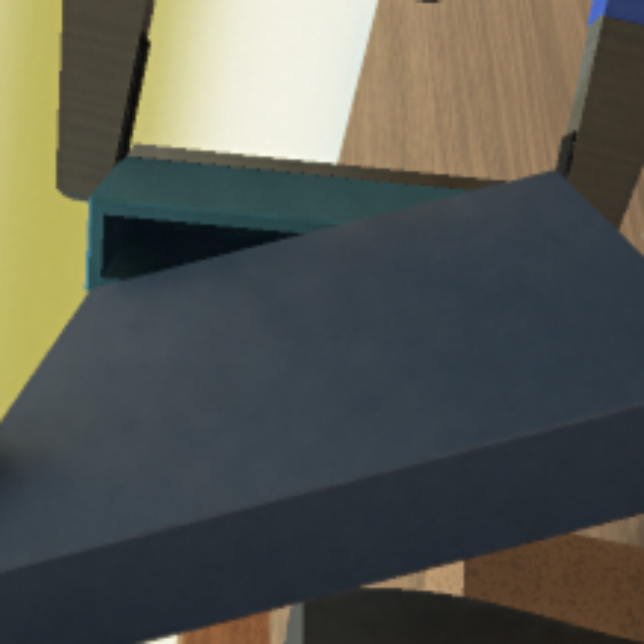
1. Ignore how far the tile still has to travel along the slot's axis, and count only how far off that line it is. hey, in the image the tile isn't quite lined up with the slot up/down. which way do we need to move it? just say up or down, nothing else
down

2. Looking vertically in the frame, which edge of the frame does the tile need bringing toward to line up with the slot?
The bottom edge

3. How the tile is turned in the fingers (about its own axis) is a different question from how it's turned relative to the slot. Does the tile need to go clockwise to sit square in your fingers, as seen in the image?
Yes

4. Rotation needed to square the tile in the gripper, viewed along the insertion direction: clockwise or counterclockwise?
Clockwise

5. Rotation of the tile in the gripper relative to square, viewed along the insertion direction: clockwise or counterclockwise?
Counterclockwise

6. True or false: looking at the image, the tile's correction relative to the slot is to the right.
True

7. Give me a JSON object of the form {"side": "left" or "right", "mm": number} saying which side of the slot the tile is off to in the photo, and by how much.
{"side": "left", "mm": 0.6}

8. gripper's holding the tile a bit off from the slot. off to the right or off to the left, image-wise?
to the left

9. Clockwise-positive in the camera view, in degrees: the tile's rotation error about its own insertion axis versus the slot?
-20.3°

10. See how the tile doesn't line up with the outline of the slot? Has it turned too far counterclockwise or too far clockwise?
counterclockwise

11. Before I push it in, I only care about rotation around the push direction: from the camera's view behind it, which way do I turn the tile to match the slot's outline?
Clockwise
